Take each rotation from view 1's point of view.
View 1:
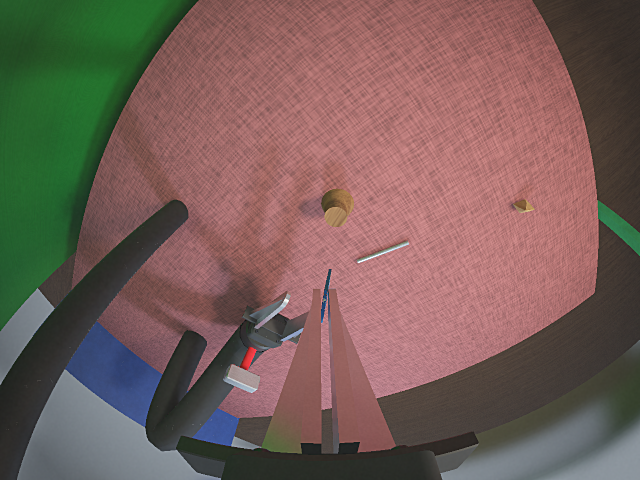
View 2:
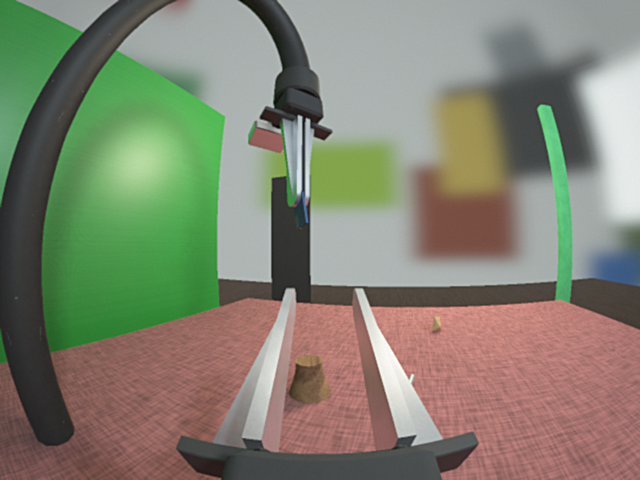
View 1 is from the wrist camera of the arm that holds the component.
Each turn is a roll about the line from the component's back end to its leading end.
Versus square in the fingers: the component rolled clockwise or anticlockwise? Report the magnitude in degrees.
7° clockwise
